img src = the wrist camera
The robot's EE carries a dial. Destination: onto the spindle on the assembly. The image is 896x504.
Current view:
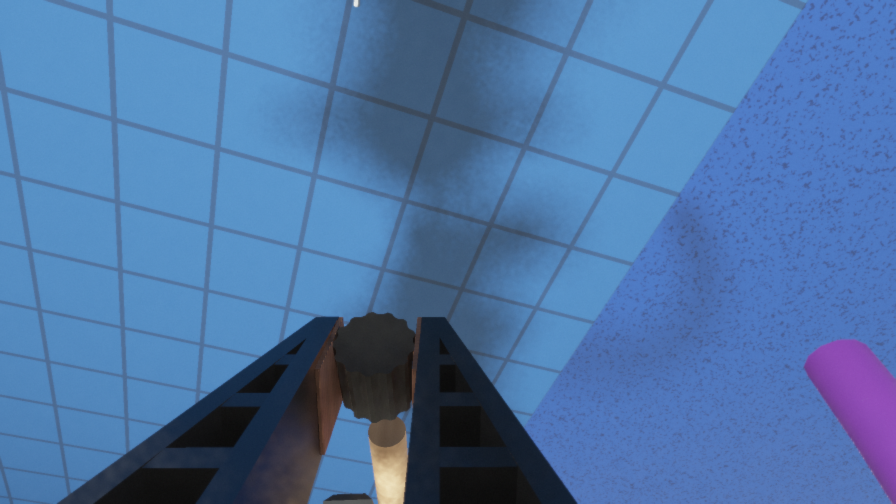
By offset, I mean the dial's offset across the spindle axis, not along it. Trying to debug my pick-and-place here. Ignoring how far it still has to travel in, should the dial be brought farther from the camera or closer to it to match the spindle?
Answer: Farther
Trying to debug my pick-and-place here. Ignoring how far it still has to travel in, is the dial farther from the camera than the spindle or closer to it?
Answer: Closer
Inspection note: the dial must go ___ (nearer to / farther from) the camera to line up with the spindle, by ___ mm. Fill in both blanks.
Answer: Farther from, 1.2 mm
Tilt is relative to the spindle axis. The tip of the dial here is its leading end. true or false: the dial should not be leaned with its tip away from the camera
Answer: true
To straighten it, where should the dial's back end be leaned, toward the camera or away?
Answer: It should be leaned away from the camera.
